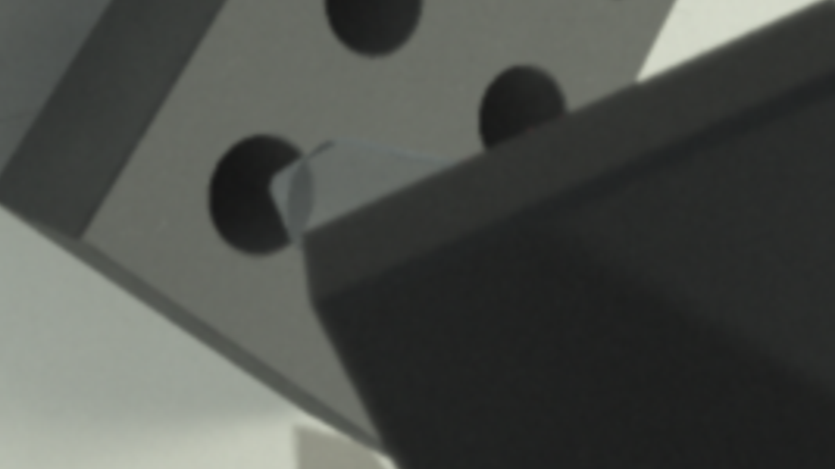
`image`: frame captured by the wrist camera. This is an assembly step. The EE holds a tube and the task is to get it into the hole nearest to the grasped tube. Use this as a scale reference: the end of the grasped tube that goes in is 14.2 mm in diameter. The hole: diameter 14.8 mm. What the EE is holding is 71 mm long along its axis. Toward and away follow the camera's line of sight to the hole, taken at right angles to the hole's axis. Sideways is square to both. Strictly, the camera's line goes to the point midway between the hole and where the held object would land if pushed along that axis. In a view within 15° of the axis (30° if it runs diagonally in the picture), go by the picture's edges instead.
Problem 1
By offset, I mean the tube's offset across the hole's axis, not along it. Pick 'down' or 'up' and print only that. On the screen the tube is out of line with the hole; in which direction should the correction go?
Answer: down

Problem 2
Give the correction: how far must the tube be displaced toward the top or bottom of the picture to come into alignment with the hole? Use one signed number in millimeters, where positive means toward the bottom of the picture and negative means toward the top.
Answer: +1.6 mm

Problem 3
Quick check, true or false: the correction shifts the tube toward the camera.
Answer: False

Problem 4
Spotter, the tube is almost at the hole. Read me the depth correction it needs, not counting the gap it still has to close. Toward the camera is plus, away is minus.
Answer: -8.8 mm
